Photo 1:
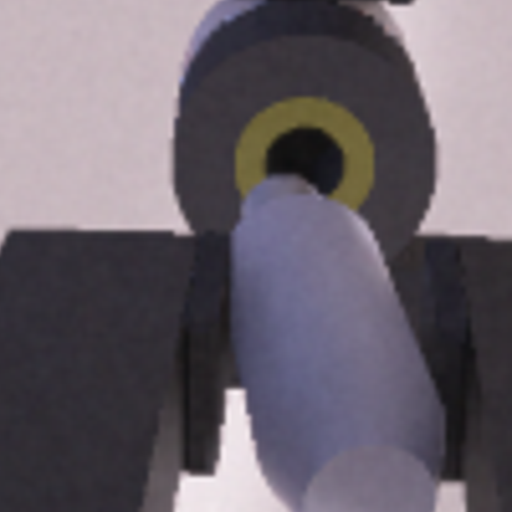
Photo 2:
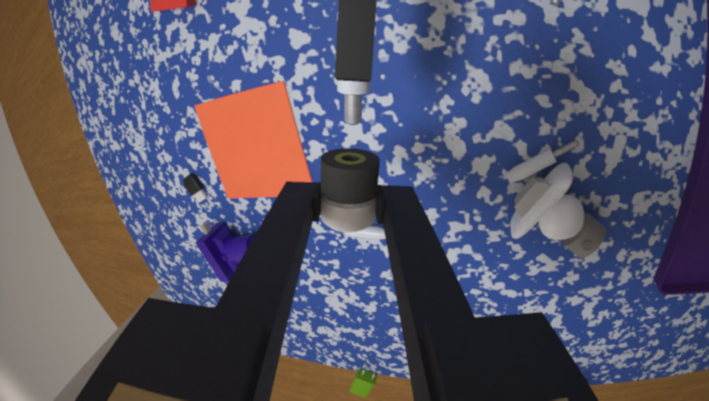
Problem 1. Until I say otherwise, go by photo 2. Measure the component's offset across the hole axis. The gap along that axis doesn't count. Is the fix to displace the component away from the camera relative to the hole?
No

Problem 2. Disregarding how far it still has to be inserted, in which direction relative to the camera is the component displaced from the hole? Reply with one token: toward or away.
away

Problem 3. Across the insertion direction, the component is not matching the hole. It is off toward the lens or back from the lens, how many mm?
Back from the lens, 1.9 mm.

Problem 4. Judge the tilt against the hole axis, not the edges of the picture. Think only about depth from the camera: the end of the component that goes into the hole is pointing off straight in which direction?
Away from the camera
